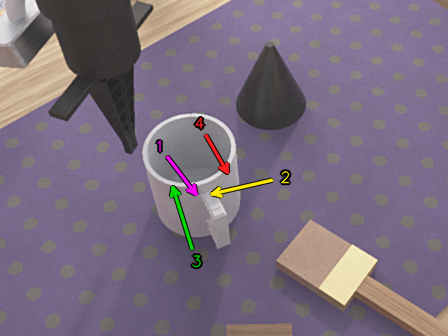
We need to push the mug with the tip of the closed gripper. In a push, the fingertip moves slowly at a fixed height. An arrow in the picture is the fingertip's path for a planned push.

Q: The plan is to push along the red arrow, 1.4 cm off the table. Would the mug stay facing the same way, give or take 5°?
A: No
